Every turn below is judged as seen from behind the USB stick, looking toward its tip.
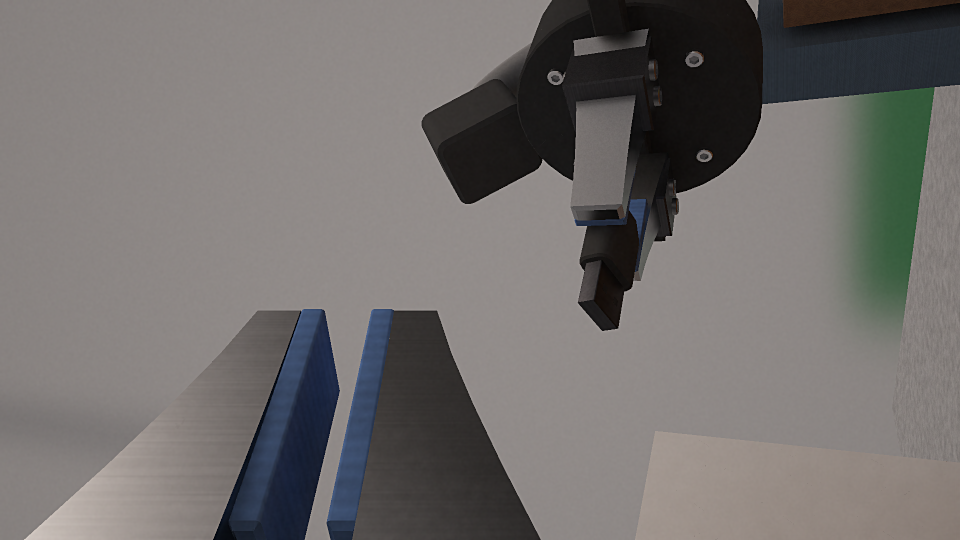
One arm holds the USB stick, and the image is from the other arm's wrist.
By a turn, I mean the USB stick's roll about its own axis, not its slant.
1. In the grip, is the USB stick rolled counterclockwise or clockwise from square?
Clockwise
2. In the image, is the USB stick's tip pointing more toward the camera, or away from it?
Toward
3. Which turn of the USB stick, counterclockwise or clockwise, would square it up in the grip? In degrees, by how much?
17 degrees counterclockwise
